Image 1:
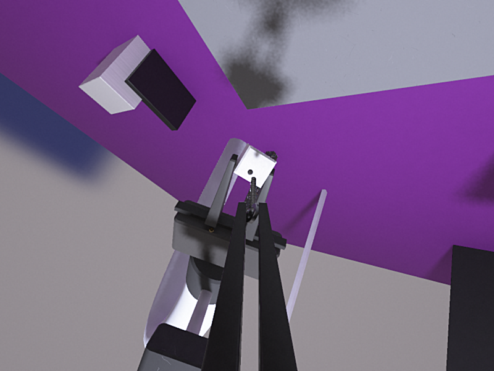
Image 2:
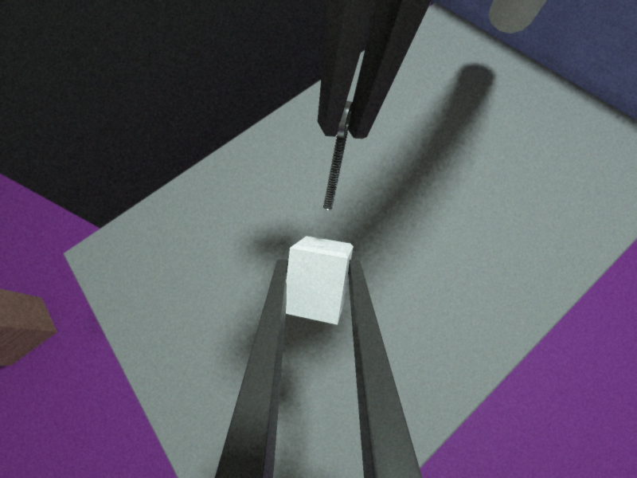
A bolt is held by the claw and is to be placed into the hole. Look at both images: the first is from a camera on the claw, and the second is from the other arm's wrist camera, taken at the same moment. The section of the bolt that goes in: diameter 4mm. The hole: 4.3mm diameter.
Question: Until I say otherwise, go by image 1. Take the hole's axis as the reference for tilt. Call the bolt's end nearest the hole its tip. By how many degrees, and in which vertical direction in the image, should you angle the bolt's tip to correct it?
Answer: 22° down

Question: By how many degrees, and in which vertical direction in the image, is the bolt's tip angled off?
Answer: 22° up

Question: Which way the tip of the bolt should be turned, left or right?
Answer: It should be turned to the left.

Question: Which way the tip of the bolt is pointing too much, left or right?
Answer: It points too much to the right.

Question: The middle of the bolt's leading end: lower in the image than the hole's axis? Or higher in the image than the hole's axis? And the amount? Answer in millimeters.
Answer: lower, 2 mm

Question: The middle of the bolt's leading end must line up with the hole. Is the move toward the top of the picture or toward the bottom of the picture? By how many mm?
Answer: up, 2 mm
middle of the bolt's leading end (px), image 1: (253, 178)
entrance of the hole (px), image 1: (250, 172)
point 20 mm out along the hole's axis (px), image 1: (252, 177)
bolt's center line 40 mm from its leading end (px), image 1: (252, 218)
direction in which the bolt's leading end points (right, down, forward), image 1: [0.04, -0.58, 0.81]
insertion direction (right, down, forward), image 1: [-0.06, -0.23, 0.97]
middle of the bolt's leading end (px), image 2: (327, 208)
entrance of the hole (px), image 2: (318, 245)
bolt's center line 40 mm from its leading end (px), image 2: (347, 106)
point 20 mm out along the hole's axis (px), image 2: (324, 199)
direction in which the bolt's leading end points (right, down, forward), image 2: [-0.15, 0.81, 0.57]
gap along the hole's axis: 17 mm
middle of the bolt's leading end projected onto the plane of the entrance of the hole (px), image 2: (322, 247)
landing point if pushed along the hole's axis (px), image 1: (251, 174)
